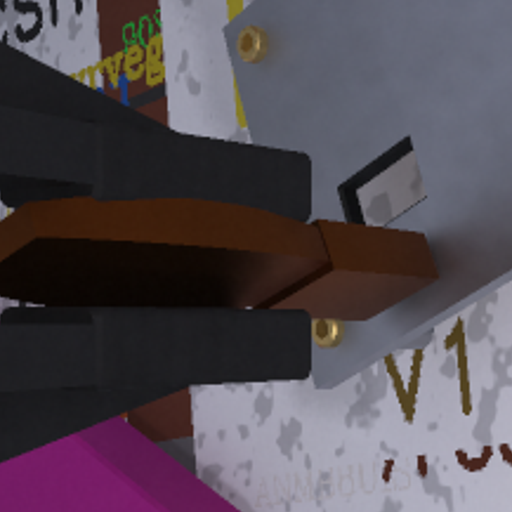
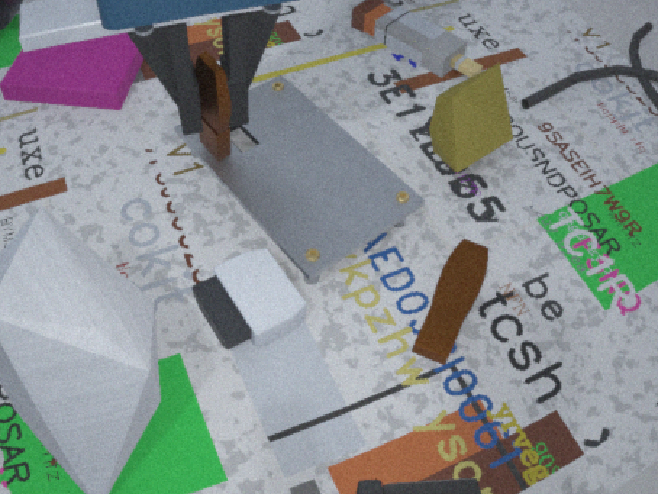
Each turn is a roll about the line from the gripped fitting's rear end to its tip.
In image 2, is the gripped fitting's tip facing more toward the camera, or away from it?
Away
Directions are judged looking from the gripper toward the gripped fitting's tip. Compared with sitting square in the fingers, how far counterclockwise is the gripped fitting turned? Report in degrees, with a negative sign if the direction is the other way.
24
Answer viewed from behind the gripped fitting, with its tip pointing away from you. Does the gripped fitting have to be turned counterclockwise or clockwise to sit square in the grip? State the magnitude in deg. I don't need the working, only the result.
24 deg clockwise
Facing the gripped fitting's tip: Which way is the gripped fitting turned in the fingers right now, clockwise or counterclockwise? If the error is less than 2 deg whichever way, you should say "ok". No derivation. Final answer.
Clockwise
